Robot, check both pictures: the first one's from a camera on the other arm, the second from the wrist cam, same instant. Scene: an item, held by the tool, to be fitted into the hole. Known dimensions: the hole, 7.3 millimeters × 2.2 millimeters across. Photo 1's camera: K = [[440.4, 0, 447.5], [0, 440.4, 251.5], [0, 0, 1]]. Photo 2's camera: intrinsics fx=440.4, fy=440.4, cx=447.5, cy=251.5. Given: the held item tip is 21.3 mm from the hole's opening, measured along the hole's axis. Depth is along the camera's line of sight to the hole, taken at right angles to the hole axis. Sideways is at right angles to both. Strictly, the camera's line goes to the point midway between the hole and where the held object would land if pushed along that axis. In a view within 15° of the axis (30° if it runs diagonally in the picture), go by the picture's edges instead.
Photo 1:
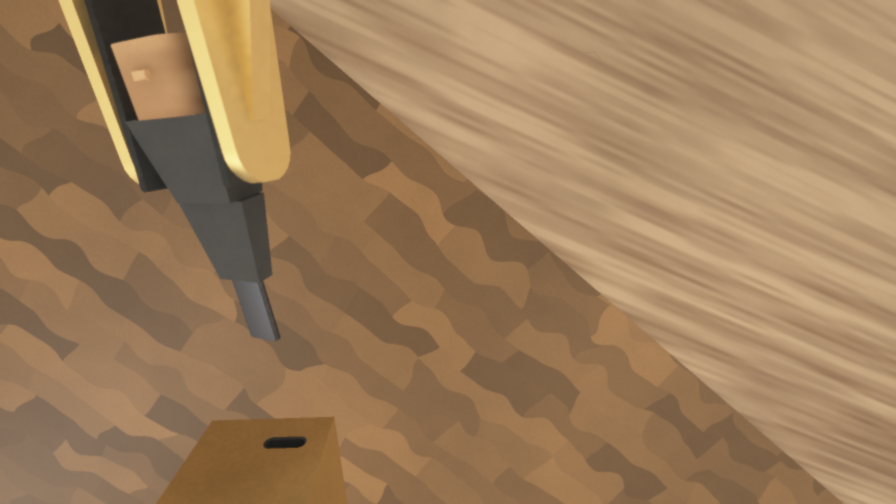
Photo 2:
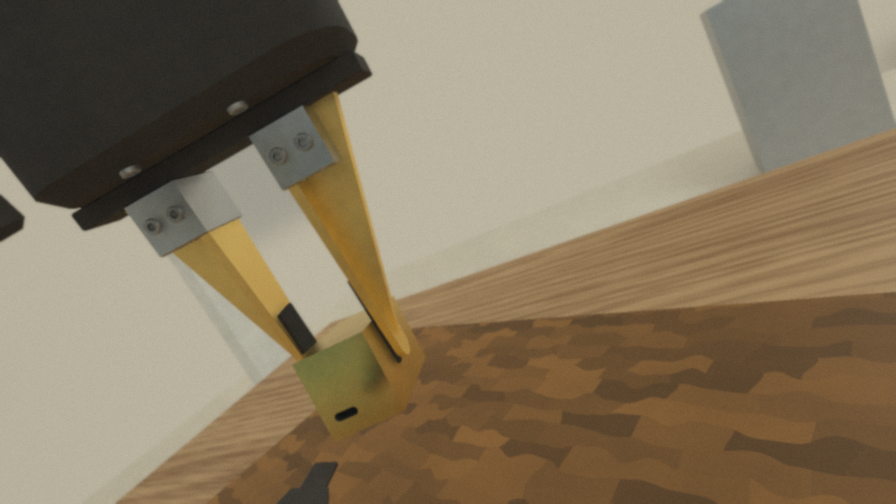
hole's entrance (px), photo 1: [285, 442]
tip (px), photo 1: [265, 337]
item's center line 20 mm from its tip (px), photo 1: [231, 230]
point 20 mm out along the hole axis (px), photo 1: [266, 351]
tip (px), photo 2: [326, 464]
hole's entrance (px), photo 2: [346, 414]
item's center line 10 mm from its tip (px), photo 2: [313, 488]
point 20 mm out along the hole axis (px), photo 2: [321, 453]
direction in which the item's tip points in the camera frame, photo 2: [0.03, -0.09, 1.00]
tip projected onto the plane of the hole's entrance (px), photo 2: [352, 420]
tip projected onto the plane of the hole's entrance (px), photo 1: [285, 432]

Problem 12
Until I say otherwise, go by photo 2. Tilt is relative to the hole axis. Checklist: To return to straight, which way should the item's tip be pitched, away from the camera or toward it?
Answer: The tip should be pitched 5° toward the camera.

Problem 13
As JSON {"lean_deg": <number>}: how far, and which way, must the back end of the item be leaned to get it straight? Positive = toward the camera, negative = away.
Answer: {"lean_deg": -5}

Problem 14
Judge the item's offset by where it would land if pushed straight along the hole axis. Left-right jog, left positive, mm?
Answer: 3 mm

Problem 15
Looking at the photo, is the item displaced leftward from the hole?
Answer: No

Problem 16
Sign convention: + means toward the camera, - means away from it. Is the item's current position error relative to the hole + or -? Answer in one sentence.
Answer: The error is -.

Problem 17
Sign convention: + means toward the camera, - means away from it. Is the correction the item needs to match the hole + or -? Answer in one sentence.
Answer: The correction is +.

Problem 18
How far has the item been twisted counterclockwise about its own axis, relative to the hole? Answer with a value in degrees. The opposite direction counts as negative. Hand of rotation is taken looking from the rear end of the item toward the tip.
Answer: -23
